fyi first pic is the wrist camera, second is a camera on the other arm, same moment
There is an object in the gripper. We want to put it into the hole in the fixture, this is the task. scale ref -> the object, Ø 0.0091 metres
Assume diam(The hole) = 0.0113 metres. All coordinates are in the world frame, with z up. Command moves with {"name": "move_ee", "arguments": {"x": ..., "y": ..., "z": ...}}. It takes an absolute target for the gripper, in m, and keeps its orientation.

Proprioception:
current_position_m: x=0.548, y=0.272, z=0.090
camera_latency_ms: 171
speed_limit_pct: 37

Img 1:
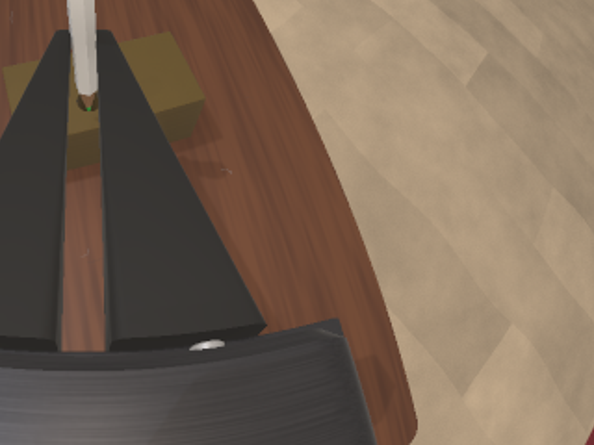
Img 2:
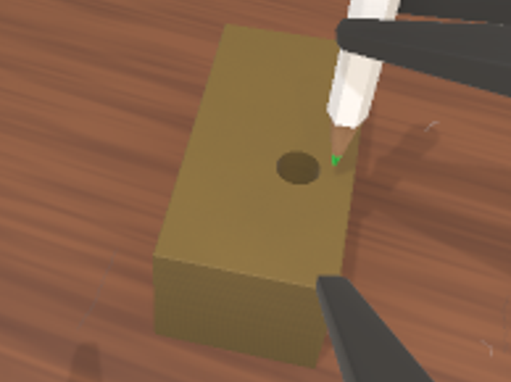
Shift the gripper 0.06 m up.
{"name": "move_ee", "arguments": {"x": 0.548, "y": 0.272, "z": 0.150}}

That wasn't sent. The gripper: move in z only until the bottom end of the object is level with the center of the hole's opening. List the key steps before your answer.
Now at x=0.548, y=0.272, z=0.090
Move by x=0.000, y=0.000, z=-0.006
x: 0.548 + 0.000 = 0.548
y: 0.272 + 0.000 = 0.272
z: 0.090 - 0.006 = 0.084
=> {"name": "move_ee", "arguments": {"x": 0.548, "y": 0.272, "z": 0.084}}
